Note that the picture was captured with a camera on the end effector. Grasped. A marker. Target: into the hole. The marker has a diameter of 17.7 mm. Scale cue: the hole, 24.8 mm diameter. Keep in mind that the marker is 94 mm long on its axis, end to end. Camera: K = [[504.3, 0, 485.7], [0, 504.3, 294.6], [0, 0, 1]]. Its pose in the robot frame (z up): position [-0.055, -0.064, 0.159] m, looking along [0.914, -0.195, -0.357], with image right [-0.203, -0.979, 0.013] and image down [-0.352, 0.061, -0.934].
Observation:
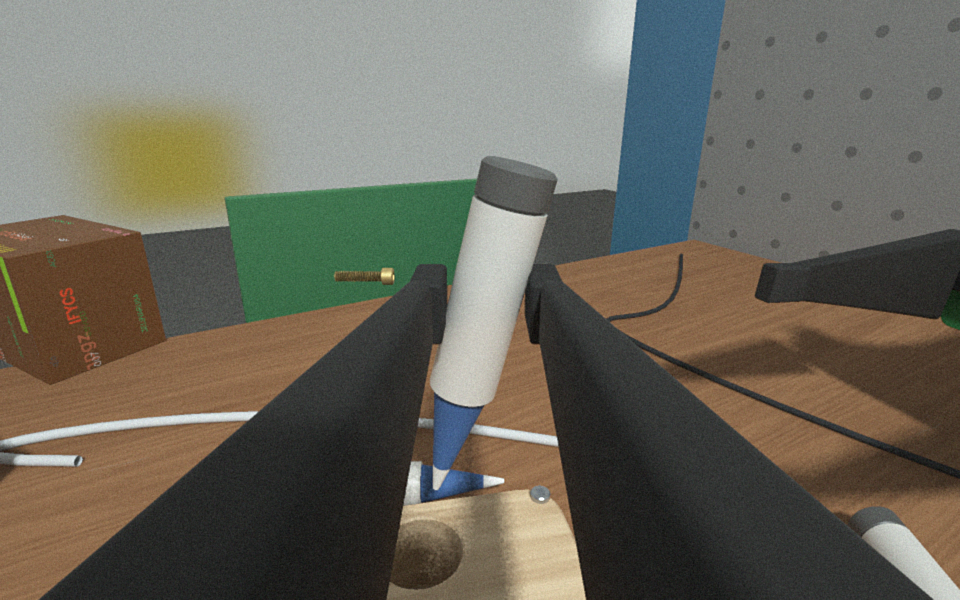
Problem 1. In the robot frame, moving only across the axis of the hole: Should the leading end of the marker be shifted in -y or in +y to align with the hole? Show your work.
Move right ≈ -5.0 mm, along [-0.07, -1.00, 0.00]
Move away from the camera ≈ -4.2 mm, along [1.00, -0.07, 0.00]
y: -5.0 × -1.0 + -4.2 × -0.07 = 5.3 mm
Answer: +y
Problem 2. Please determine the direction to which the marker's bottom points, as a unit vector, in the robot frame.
[0.05, 0.22, -0.97]
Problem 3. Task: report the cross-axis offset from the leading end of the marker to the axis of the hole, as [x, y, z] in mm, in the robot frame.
[-3.8, 5.3, 0.0]
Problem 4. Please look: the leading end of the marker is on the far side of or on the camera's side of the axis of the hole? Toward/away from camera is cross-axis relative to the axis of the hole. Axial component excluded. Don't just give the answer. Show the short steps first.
Bottom at [435, 487], hole at [420, 550]
Gap along the axis ≈ 18.7 mm
Pushed straight in, it lands at [437, 537]
Its miss has a component of 11.4 px away from the camera
Scale that way ≈ 2.73 px/mm
Offset = 11.4 / 2.73 = 4.2 mm
Answer: Far side
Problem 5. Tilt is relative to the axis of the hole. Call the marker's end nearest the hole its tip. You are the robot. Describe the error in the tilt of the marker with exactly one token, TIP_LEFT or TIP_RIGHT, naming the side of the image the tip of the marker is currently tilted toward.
TIP_LEFT
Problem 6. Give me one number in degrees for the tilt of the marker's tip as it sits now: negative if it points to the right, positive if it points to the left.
+13°
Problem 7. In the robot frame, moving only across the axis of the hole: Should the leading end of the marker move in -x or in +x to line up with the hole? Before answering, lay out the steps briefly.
Move right ≈ -5.0 mm, along [-0.07, -1.00, 0.00]
Move away from the camera ≈ -4.2 mm, along [1.00, -0.07, 0.00]
x: -5.0 × -0.07 + -4.2 × 1.0 = -3.8 mm
Answer: -x
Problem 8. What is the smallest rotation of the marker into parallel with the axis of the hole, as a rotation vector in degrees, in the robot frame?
[-13, 3, 0]
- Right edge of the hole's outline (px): [462, 545]
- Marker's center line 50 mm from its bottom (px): [475, 335]
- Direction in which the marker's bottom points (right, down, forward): [-0.24, 0.91, 0.35]
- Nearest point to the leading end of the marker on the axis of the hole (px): [418, 499]
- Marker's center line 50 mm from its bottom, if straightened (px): [431, 330]
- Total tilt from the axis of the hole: 13°
